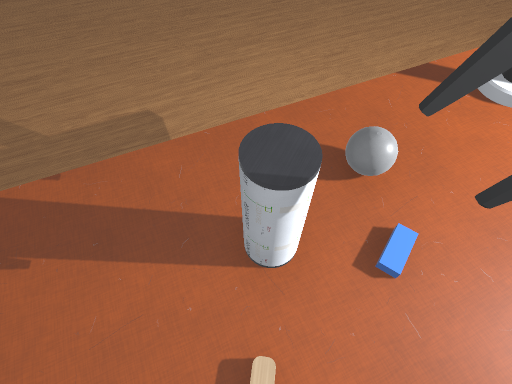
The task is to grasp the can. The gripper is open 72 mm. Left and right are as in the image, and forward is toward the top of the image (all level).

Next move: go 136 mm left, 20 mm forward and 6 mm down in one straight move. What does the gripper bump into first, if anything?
The can
